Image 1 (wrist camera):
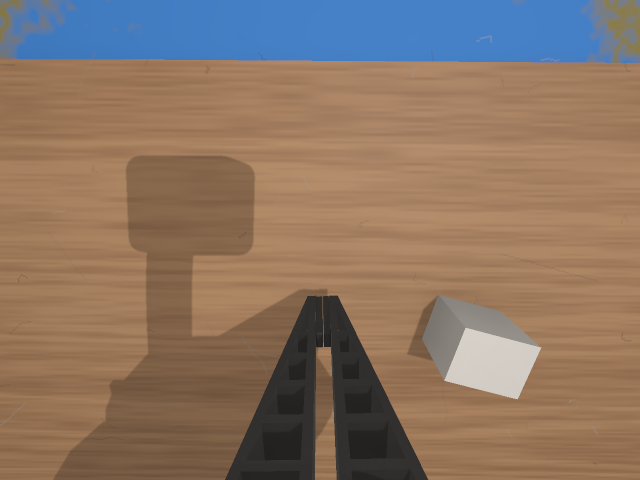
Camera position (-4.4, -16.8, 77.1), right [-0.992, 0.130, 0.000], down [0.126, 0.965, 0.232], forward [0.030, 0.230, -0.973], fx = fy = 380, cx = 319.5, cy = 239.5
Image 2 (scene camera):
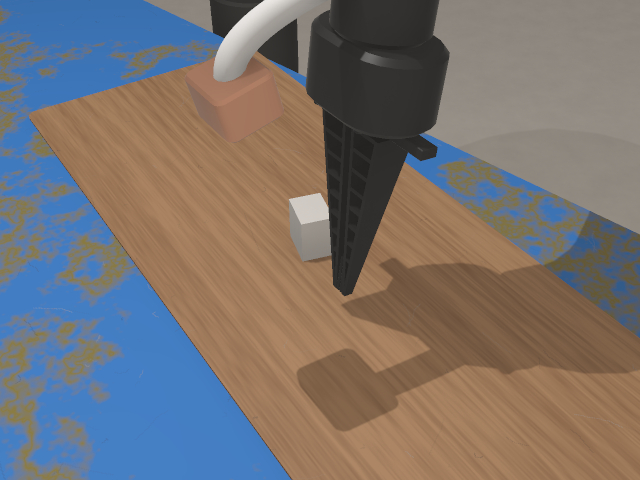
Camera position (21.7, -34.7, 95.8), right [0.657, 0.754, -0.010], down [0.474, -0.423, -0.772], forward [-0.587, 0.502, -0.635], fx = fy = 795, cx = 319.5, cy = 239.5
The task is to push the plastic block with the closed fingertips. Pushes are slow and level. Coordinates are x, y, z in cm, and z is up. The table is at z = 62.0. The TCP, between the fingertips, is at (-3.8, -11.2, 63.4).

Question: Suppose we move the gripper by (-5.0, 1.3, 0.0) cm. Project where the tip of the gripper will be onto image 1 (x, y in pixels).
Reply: (455, 317)

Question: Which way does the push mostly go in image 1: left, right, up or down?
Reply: right

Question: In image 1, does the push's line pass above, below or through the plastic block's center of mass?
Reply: Above it

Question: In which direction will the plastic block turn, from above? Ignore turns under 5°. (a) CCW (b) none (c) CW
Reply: c

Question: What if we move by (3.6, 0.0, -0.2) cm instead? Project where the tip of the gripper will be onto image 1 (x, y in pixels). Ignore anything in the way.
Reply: (232, 311)

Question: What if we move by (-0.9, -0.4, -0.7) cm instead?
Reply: (342, 282)
